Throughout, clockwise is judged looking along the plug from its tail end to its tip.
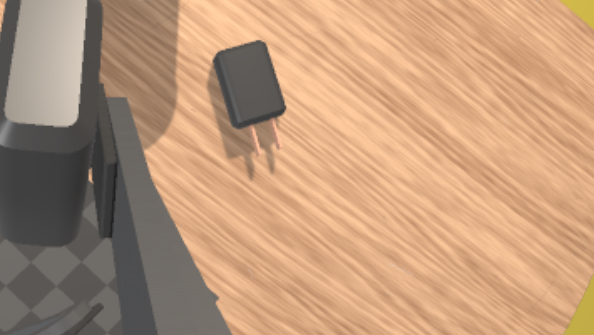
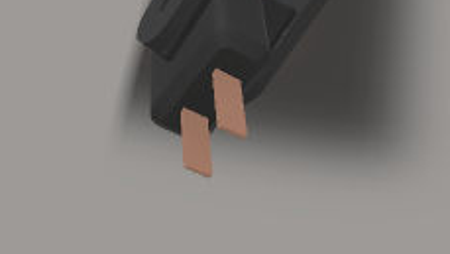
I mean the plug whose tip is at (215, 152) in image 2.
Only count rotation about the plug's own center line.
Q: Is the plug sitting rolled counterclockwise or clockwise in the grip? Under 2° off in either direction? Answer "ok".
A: clockwise

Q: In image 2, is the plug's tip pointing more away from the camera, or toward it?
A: toward
